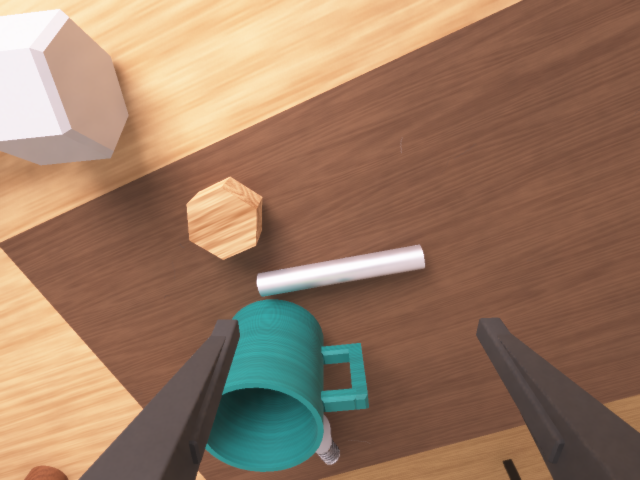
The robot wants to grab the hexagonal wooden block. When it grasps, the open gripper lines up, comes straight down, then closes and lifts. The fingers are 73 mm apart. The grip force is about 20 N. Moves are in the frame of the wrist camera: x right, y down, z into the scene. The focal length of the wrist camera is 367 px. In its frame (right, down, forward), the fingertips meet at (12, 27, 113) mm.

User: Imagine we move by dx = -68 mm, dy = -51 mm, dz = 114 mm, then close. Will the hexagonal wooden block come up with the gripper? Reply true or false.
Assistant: true
